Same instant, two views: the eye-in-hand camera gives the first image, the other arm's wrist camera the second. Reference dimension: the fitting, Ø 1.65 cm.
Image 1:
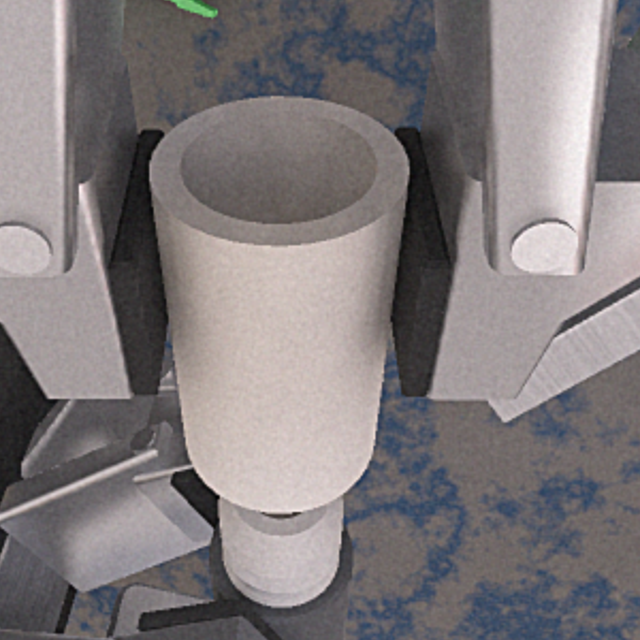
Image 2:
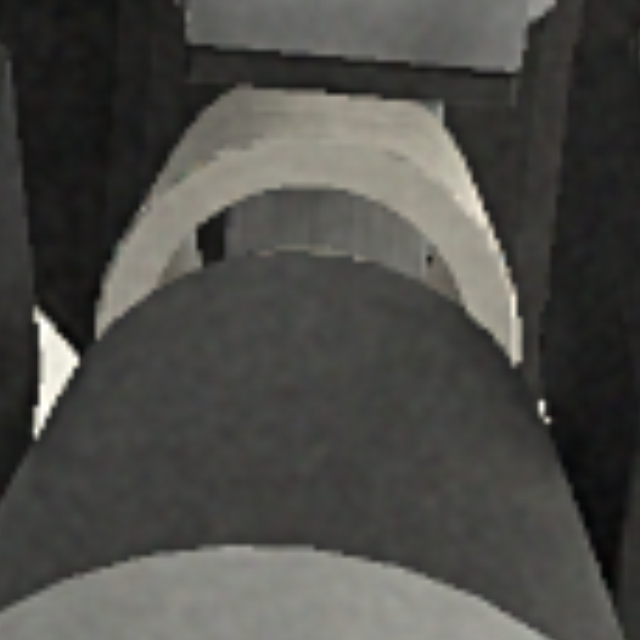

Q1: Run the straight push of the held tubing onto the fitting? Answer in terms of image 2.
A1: Yes. It's lined up and straight, so slide it straight on.
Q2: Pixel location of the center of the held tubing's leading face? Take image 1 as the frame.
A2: (279, 430)
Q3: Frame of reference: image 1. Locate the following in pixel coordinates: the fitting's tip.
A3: (280, 490)
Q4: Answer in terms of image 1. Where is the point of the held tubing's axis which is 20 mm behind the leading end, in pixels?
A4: (279, 310)
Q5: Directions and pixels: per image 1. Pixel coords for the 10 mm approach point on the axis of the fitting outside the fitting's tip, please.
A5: (280, 444)
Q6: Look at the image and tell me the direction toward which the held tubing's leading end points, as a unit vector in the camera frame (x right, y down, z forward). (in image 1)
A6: [0.02, 0.74, 0.68]
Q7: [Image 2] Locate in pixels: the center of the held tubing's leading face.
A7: (305, 344)
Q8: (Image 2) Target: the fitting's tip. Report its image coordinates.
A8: (302, 406)
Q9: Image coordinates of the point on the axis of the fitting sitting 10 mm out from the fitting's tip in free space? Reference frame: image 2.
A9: (306, 358)
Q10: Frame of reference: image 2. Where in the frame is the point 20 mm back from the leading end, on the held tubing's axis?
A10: (311, 273)
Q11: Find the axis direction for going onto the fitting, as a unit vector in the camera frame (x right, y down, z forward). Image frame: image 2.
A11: [-0.07, 0.26, -0.96]
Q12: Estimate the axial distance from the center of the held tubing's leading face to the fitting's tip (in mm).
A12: 12.5
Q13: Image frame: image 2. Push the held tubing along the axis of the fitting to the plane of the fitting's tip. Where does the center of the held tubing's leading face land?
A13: (300, 403)
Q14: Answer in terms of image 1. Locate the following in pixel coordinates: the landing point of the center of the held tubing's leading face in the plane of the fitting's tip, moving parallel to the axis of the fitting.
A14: (279, 489)
